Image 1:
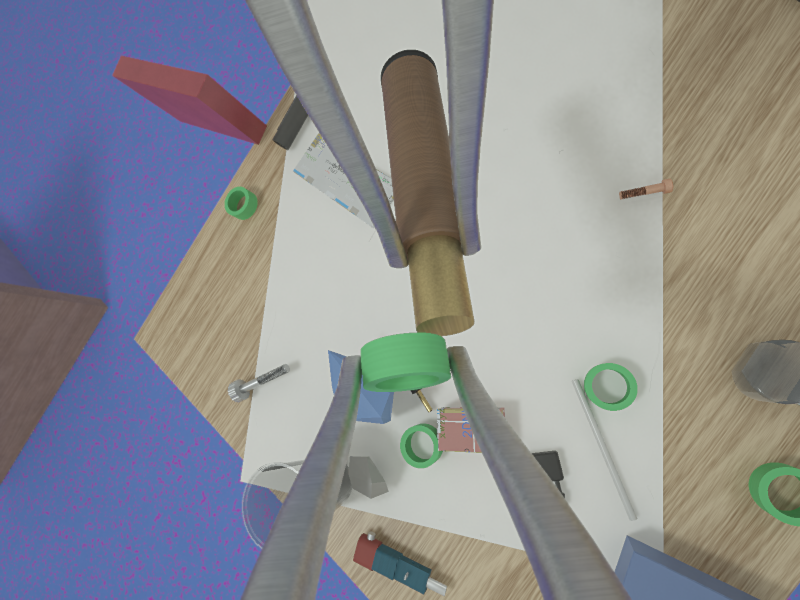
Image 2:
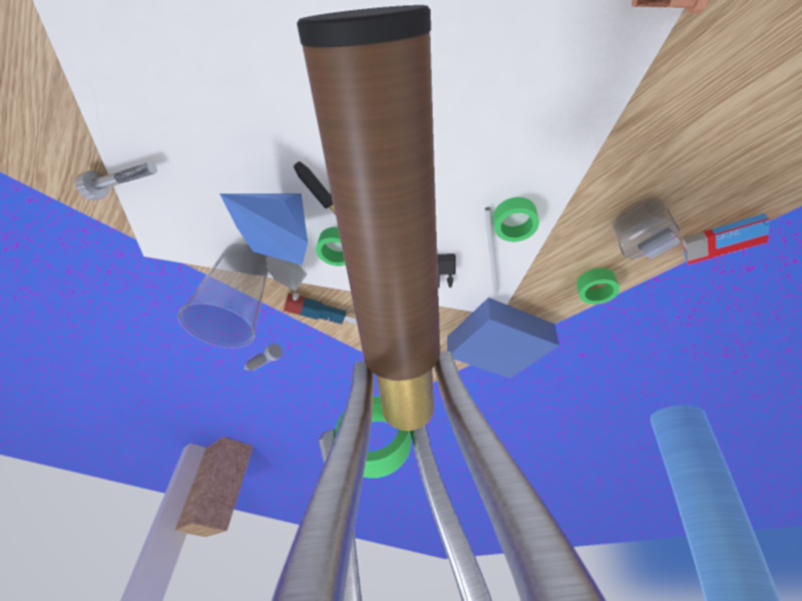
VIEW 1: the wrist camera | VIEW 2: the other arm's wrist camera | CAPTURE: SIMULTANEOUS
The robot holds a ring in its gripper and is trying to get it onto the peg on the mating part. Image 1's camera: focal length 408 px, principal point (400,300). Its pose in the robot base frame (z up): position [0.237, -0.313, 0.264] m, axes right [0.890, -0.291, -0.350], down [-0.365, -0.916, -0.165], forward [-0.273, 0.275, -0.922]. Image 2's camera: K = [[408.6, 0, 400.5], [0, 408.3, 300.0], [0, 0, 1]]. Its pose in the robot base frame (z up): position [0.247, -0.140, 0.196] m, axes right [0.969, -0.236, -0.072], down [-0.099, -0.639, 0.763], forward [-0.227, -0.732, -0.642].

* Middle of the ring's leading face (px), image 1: (402,346)
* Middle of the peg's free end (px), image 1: (445,326)
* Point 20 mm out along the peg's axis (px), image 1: (453,382)
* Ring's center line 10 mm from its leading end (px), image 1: (406,374)
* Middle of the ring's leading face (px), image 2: (372,426)
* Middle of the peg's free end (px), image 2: (408,407)
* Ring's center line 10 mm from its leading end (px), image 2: (375,439)
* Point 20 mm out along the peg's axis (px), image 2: (411,436)
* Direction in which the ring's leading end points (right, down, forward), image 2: [-0.09, -0.76, -0.64]
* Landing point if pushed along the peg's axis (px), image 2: (370,417)
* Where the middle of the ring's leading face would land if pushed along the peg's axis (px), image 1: (401,331)
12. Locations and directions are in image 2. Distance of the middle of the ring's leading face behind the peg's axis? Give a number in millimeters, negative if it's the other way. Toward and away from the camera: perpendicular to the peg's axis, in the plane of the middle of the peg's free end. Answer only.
-1.5
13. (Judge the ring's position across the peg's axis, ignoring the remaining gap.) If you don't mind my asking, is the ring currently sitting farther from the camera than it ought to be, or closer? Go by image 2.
closer
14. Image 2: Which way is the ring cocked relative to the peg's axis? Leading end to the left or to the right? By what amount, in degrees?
Left, 1°
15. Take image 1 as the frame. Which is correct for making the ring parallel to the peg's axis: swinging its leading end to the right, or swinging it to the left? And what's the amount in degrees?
Right, 1°
